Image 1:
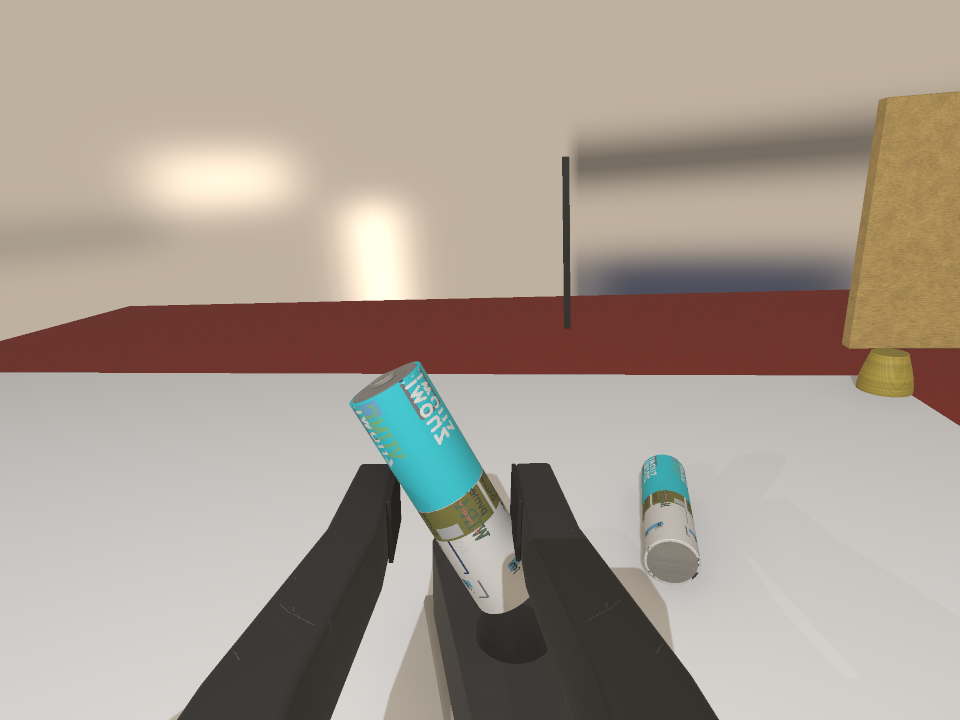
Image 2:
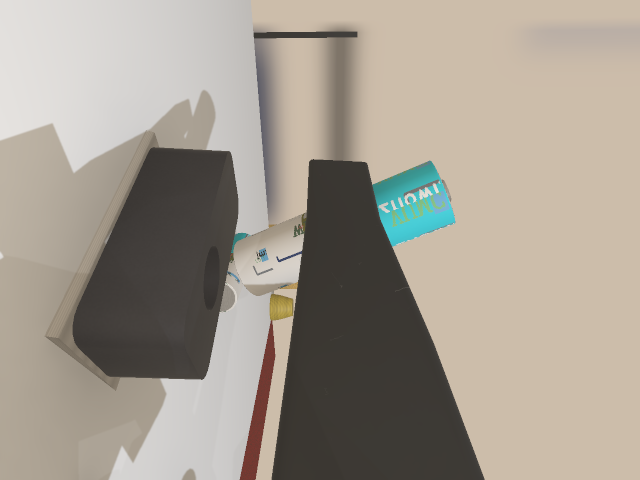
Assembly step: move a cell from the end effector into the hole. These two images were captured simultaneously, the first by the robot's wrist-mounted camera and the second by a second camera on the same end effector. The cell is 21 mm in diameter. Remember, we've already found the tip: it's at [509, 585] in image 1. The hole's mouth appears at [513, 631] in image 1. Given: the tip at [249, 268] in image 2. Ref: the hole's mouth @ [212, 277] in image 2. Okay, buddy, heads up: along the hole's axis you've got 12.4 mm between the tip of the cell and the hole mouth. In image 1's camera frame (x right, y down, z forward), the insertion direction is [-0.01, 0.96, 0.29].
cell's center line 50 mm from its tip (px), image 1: [422, 444]
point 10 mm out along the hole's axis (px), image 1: [514, 602]
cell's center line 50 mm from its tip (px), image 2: [382, 215]
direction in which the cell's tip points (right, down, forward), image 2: [-0.90, 0.36, 0.25]
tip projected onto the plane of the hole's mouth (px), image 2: [214, 266]
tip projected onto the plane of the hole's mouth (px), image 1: [508, 620]

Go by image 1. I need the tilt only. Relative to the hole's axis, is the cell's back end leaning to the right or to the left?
left

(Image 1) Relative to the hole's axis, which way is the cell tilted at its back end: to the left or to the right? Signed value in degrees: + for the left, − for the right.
29

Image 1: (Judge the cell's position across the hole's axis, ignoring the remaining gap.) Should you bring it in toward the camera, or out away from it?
In toward the camera

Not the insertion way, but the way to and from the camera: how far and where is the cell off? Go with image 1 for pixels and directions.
4 mm too far from the camera

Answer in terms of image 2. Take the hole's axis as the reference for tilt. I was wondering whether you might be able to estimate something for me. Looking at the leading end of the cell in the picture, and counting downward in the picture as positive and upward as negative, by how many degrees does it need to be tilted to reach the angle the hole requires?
-22°

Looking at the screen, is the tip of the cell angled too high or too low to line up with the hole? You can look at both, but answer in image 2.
Too low
